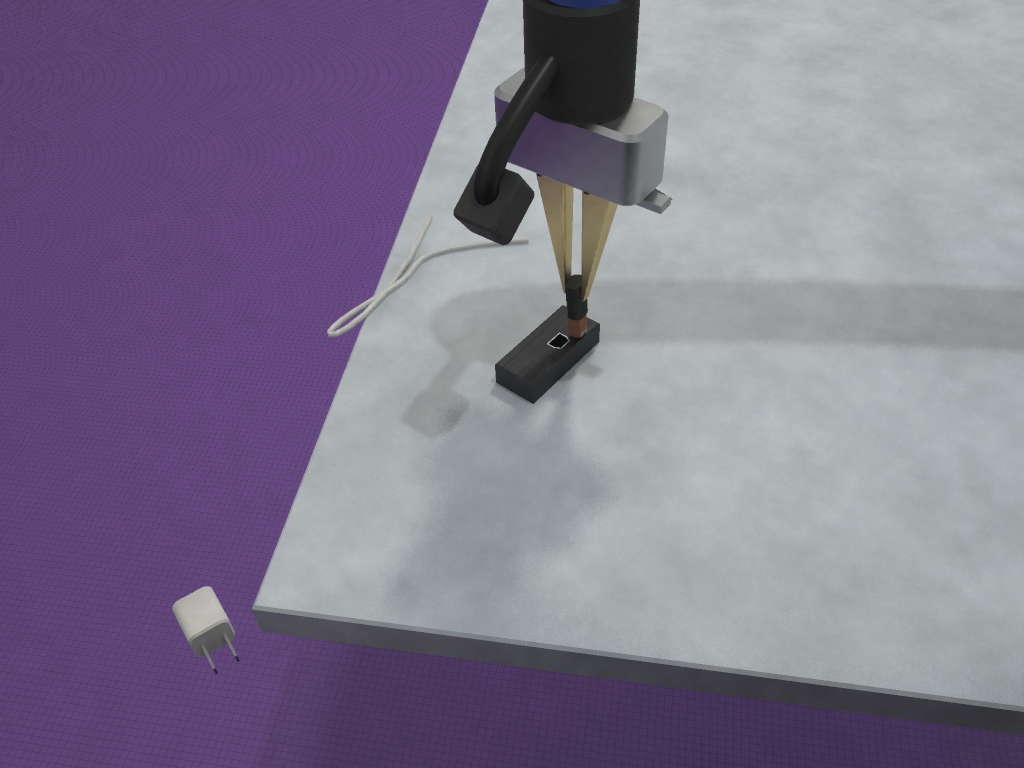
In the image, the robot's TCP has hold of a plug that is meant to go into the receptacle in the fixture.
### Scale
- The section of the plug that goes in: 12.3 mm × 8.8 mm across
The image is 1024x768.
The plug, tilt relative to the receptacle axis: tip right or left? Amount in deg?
Right, 4°

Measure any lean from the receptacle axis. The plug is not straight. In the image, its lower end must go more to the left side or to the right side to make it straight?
left

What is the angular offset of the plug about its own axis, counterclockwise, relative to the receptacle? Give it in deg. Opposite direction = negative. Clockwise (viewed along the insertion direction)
3

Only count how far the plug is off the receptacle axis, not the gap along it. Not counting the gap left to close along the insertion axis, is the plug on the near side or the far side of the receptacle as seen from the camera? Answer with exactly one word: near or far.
far

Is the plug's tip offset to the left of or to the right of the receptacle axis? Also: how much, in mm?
Right, 13.8 mm

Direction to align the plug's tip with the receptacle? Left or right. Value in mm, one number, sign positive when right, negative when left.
-13.8

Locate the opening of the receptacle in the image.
(559, 341)

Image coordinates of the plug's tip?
(578, 332)

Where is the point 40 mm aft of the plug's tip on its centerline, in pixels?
(576, 289)

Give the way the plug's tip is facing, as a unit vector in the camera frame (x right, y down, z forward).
[0.11, 0.68, 0.72]

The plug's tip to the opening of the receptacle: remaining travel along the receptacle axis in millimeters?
1.6 mm

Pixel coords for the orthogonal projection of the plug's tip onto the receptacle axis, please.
(559, 339)

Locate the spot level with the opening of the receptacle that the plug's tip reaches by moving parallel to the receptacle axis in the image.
(578, 333)

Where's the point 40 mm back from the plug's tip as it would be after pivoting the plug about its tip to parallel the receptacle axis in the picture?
(579, 289)
